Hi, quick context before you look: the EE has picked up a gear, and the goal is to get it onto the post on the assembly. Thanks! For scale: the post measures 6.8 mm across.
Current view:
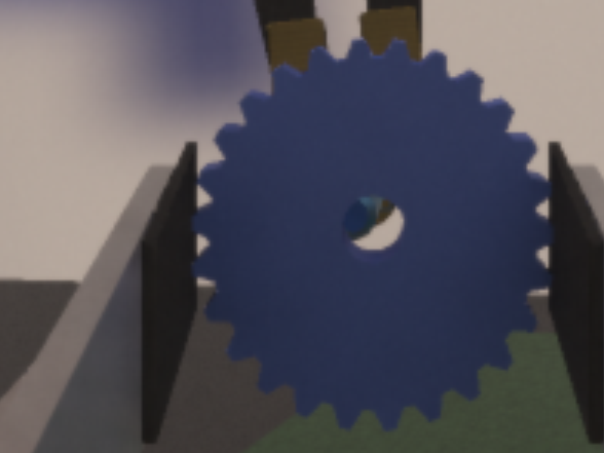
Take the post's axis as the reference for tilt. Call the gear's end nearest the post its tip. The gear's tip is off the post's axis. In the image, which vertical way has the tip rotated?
Up
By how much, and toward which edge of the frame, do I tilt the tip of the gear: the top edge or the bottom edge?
6° toward the bottom edge
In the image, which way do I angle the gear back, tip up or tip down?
Tip down
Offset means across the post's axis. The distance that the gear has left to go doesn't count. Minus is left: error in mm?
3.2 mm
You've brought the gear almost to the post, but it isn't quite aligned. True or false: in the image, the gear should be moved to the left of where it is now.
True
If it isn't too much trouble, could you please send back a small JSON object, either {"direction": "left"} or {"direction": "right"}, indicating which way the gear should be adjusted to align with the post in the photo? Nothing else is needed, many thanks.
{"direction": "left"}
